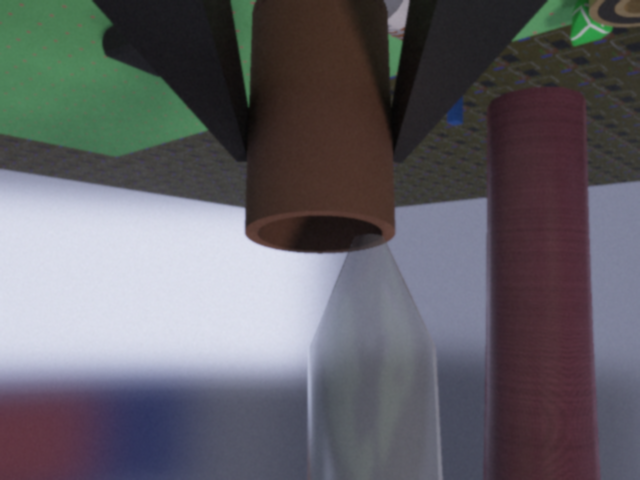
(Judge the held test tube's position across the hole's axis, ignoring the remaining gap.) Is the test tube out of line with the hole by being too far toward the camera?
No

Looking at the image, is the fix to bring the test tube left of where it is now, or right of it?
The fix is to bring it left.
